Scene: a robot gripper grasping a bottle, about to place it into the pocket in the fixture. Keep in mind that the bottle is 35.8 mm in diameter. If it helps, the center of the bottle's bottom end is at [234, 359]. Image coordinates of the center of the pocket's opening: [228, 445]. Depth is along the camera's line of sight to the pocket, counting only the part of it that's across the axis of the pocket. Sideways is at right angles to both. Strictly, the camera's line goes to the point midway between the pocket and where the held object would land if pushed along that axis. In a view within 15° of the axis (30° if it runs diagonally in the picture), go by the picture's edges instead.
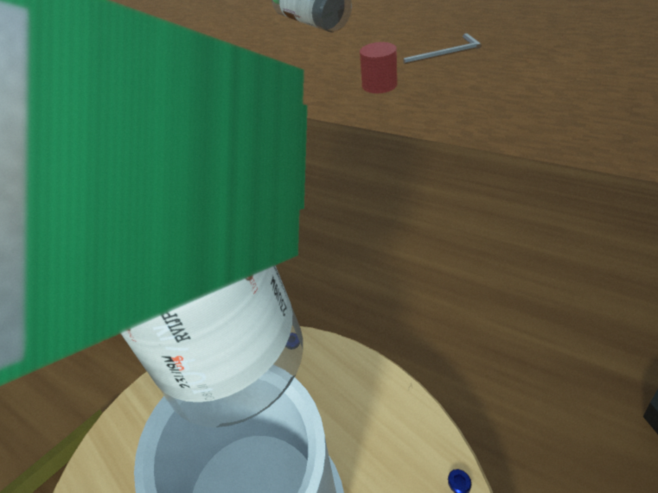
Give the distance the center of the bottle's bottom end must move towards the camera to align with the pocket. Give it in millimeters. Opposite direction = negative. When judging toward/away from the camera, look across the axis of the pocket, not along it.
12.6
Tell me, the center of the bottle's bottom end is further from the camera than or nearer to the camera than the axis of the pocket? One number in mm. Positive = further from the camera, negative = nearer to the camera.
12.6
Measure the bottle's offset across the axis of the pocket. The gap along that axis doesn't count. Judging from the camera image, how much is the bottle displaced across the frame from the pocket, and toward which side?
8.6 mm toward the right
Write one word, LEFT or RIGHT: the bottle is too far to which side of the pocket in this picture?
RIGHT
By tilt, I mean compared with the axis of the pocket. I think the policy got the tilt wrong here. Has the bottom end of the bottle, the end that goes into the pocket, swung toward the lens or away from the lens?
toward
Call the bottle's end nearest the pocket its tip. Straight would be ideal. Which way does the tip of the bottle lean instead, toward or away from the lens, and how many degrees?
Toward the lens, 7°
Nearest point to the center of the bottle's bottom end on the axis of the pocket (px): [218, 422]
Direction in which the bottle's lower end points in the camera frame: [0.31, 0.81, 0.49]
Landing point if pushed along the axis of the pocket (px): [243, 383]
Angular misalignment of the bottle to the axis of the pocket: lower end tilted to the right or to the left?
Right
